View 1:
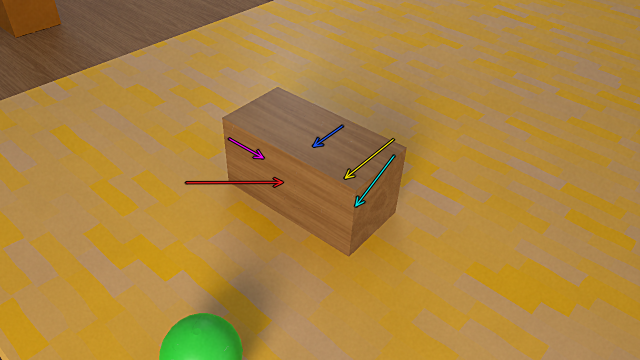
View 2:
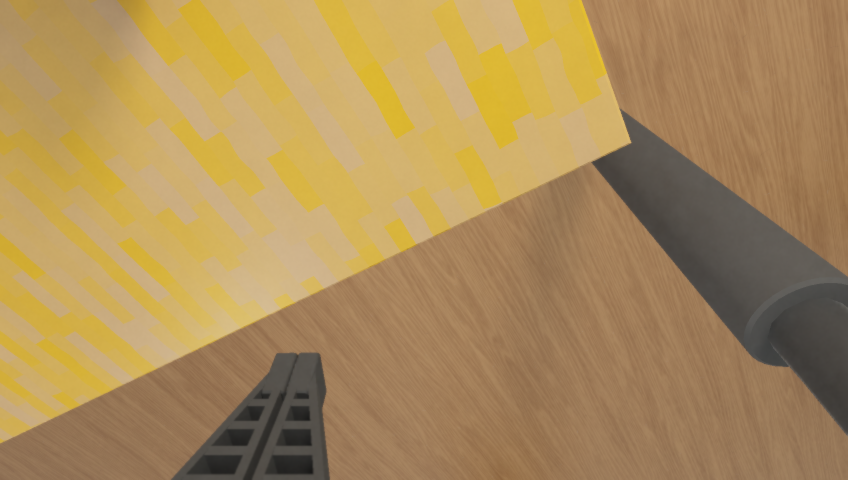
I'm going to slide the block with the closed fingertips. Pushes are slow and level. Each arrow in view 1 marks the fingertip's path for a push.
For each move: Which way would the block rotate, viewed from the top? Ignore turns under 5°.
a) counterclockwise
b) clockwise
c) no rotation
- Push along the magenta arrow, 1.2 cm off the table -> c
